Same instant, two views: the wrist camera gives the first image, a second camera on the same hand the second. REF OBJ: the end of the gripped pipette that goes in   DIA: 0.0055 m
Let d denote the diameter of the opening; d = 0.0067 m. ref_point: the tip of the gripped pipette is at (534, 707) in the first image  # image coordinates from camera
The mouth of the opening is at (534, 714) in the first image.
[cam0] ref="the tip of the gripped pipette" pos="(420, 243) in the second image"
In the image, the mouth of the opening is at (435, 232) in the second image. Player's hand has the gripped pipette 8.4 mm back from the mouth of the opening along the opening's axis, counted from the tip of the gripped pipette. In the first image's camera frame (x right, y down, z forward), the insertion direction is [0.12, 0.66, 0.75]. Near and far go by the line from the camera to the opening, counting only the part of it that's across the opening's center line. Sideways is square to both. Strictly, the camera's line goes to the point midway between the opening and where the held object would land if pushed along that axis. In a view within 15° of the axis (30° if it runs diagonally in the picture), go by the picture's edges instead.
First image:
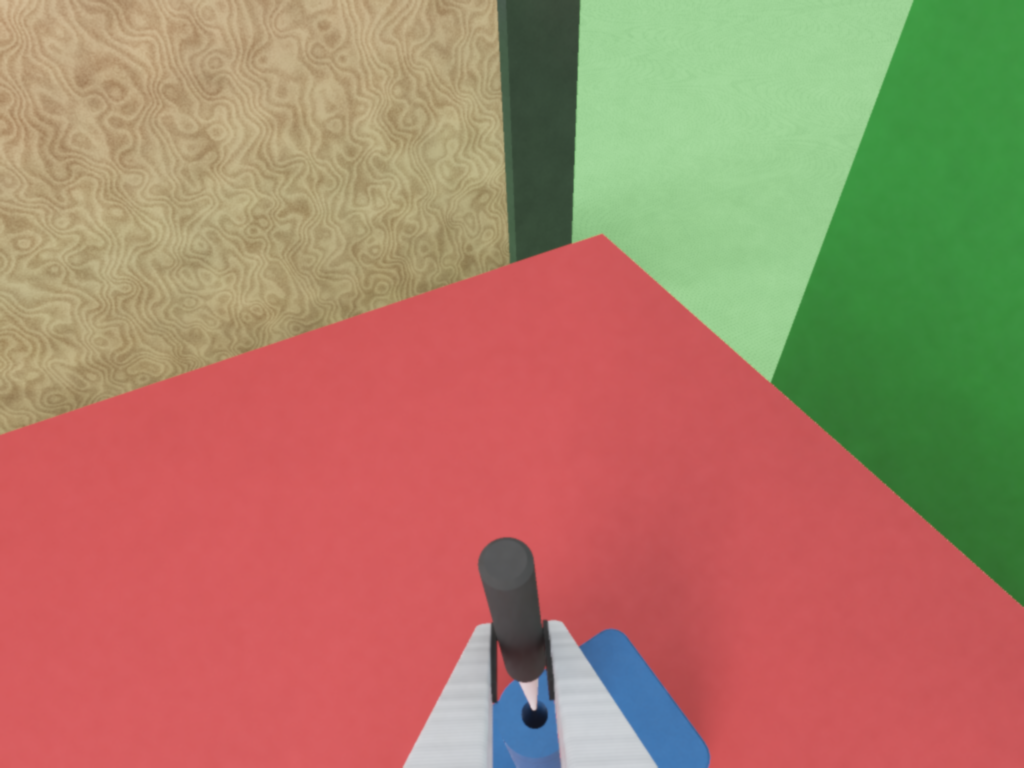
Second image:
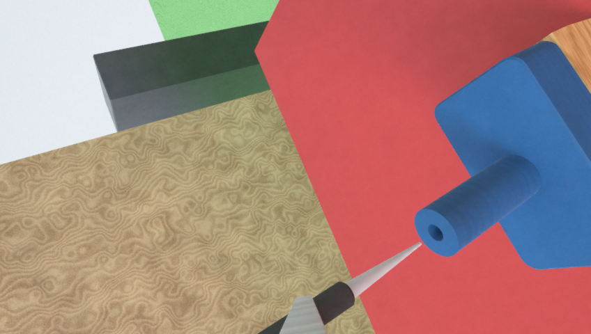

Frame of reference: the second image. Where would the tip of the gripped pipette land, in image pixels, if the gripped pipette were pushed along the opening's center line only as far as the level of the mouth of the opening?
(436, 232)
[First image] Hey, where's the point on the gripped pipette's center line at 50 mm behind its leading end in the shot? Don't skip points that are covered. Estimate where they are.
(519, 631)
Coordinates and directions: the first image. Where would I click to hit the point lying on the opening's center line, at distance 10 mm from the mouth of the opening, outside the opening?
(531, 702)
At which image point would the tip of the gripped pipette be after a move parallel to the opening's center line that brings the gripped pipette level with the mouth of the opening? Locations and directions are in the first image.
(536, 716)
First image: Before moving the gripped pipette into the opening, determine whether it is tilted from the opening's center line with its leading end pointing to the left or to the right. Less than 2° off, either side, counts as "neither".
neither
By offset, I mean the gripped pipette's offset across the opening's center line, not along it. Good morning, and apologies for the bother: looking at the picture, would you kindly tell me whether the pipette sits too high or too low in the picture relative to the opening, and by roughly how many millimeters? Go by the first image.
Too low, by 1 mm
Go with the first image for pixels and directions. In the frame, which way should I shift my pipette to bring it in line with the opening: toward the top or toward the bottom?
top
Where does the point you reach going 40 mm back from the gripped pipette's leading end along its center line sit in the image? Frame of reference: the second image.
(330, 303)
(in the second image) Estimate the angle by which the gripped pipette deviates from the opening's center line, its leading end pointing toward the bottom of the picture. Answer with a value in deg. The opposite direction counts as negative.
1
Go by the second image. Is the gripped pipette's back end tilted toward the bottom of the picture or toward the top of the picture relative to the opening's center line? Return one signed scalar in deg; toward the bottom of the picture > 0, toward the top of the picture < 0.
-1
